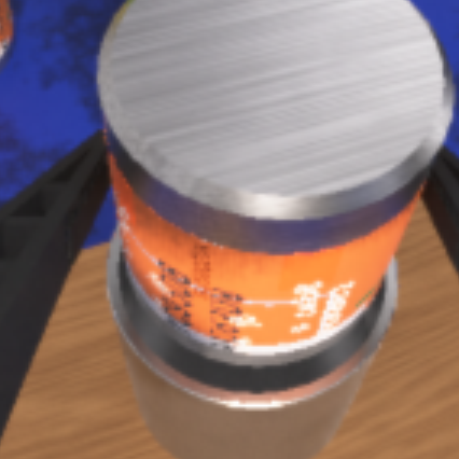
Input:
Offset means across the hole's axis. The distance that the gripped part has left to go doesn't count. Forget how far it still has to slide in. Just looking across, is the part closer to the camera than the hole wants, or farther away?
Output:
farther away
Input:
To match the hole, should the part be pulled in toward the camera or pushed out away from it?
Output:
Pulled in
